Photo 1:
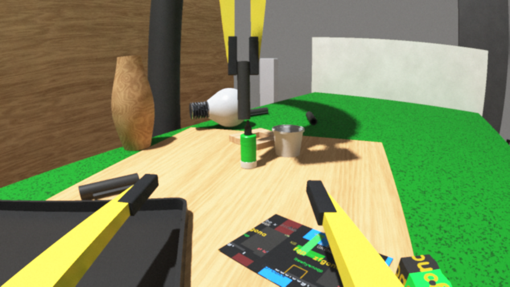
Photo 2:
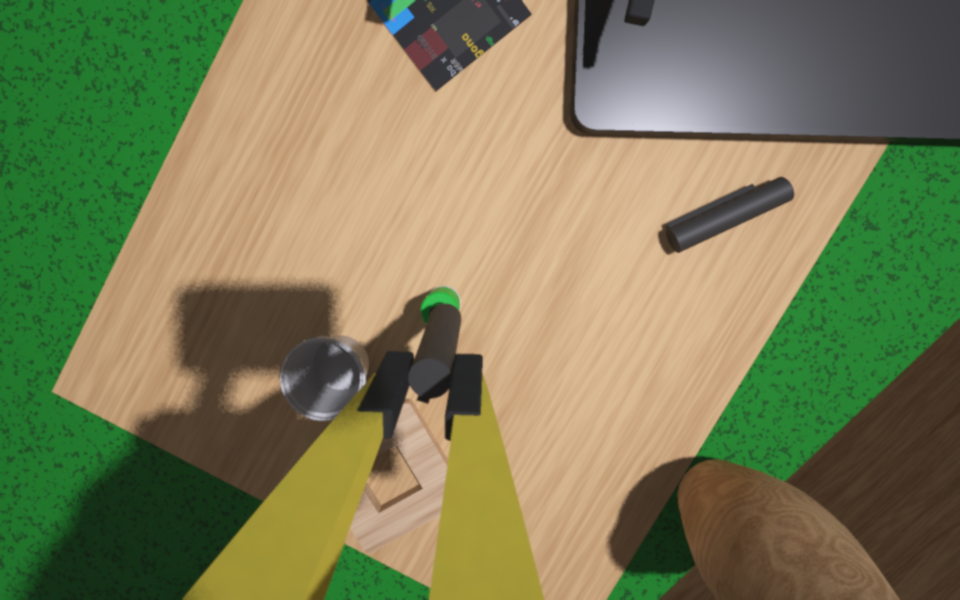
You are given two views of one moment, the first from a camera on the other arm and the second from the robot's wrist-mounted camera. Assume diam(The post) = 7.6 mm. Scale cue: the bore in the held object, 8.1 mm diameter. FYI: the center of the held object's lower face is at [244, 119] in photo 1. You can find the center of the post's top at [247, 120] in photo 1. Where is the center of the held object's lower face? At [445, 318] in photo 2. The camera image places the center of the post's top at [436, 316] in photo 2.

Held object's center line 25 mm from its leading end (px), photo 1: [243, 92]
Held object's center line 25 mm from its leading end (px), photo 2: [439, 341]
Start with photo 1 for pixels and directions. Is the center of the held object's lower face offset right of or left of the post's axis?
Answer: Left
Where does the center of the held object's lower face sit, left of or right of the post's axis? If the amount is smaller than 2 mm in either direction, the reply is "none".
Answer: Left
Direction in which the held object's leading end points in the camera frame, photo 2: [0.02, -0.26, 0.97]
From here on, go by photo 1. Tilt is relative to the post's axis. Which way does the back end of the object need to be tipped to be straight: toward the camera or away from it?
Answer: The back end needs to be tipped toward the camera.
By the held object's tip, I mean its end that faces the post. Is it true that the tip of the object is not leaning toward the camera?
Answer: No
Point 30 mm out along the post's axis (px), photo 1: [247, 88]
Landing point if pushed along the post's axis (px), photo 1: [244, 120]
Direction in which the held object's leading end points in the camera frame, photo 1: [0.01, 0.99, 0.14]
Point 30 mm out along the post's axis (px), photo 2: [430, 329]
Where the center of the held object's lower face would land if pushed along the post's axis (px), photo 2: [445, 318]
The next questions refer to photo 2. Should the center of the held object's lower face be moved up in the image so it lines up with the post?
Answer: Yes
